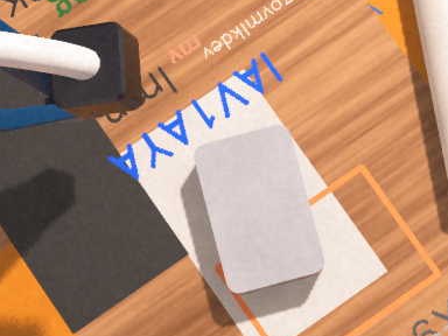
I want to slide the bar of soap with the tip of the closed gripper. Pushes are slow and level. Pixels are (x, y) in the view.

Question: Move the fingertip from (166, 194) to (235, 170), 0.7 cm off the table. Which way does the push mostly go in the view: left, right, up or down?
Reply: right

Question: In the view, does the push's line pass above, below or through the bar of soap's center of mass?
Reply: Above it

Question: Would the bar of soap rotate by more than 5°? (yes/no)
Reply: yes
